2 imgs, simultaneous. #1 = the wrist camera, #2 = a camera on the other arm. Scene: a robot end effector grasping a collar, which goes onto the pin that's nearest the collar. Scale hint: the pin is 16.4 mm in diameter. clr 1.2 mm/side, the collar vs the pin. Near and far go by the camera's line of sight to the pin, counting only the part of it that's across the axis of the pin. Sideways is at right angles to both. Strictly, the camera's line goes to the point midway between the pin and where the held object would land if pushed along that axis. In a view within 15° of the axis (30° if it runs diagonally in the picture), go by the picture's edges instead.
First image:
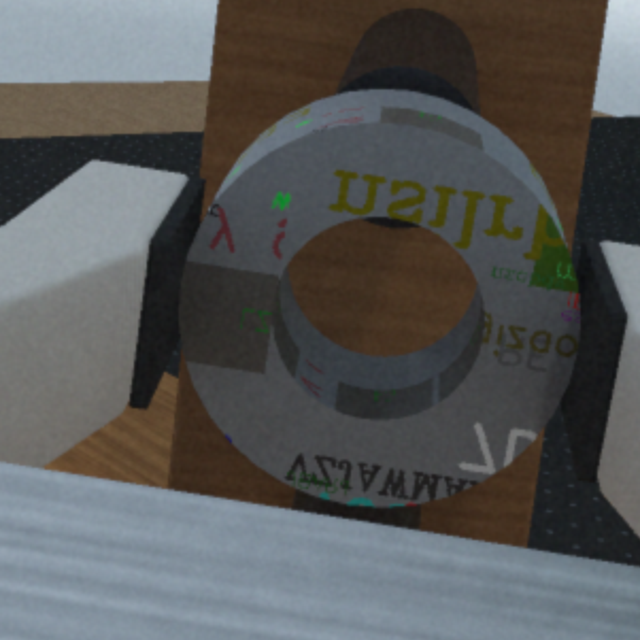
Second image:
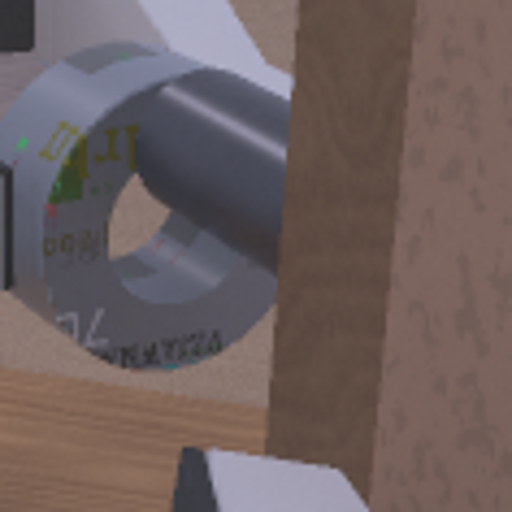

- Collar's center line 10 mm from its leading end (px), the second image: [138, 201]
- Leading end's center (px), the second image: [180, 226]

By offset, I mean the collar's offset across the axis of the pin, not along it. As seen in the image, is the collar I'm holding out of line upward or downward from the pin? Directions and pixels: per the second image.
downward

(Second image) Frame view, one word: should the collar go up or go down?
up
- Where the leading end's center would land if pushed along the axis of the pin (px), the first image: [384, 256]
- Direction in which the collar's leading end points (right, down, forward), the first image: [0.06, -0.20, 0.98]

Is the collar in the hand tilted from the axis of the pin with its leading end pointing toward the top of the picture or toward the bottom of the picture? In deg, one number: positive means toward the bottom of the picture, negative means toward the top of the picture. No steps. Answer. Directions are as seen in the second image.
-2

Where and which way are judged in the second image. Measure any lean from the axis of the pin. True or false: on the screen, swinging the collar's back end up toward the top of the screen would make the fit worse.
False

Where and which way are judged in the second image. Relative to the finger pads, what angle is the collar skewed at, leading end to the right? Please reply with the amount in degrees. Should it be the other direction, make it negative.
0
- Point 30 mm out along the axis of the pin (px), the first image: [386, 219]
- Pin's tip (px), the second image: [200, 140]

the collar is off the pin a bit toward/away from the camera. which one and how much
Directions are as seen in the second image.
away, 6 mm

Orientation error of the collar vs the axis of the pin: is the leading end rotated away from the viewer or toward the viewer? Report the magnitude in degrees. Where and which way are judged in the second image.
0°
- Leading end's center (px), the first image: [383, 265]
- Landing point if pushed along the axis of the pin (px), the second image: [196, 236]
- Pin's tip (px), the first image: [399, 148]
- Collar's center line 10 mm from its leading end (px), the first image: [380, 296]
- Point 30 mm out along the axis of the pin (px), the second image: [79, 71]

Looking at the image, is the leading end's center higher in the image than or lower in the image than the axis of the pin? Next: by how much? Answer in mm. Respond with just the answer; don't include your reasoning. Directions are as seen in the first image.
Lower, 11 mm
